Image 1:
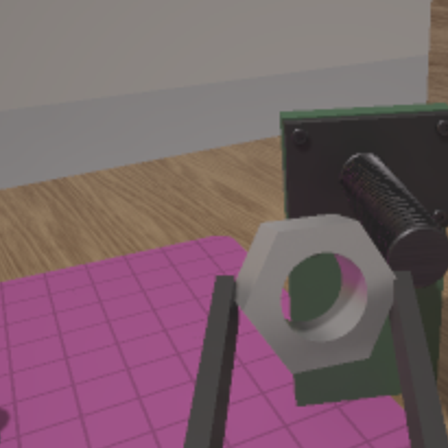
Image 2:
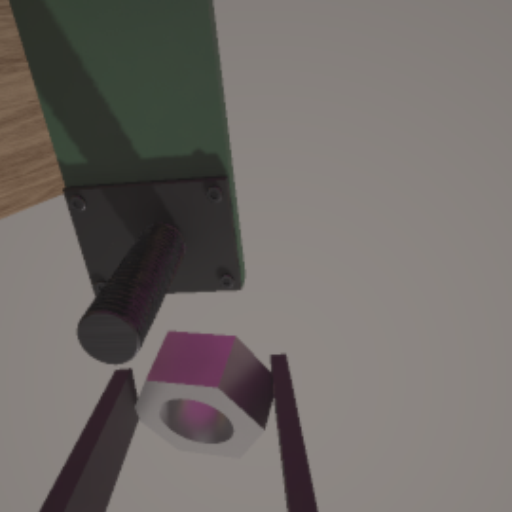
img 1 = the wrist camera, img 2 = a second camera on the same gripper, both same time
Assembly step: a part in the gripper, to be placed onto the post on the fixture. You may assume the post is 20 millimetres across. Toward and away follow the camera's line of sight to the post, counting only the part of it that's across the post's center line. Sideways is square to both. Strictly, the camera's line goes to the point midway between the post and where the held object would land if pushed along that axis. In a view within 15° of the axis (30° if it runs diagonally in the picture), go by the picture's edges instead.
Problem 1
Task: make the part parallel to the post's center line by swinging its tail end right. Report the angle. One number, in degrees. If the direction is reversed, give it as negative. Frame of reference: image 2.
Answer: 1
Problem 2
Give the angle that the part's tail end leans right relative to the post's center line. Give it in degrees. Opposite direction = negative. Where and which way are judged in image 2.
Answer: -1
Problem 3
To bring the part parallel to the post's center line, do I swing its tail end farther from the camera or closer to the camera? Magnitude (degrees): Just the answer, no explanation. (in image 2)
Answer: 18° closer
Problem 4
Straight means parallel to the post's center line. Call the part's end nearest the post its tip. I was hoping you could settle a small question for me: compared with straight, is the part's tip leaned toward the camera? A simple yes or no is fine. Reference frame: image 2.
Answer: Yes
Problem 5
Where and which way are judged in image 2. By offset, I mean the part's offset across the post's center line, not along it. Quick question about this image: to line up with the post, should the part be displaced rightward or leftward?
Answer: It should be displaced leftward.
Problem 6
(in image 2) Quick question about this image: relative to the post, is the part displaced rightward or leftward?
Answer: It's displaced rightward.
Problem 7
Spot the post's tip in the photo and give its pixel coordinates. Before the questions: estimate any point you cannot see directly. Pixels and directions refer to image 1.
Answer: (420, 258)
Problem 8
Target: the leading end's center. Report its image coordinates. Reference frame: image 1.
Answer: (303, 281)
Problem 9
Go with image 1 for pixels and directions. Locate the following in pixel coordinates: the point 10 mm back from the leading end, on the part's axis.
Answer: (315, 290)
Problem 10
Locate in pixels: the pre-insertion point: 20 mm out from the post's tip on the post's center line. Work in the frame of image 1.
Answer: (444, 293)
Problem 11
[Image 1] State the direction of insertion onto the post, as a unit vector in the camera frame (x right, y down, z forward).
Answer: [-0.16, -0.40, 0.90]
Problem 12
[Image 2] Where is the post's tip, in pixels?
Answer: (107, 339)
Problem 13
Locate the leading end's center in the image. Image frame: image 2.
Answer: (214, 372)
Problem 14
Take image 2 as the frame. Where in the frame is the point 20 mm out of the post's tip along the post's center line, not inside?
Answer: (84, 378)
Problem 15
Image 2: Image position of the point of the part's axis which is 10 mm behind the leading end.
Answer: (203, 401)
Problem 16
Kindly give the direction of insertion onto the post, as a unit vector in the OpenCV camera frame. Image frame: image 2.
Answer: [0.07, -0.59, 0.80]
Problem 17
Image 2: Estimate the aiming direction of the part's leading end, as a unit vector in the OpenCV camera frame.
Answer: [0.22, -0.77, 0.60]
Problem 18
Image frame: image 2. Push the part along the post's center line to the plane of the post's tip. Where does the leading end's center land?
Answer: (221, 345)
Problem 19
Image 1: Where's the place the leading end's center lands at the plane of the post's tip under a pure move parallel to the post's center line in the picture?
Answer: (297, 257)
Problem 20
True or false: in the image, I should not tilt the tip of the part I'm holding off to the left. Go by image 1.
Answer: True
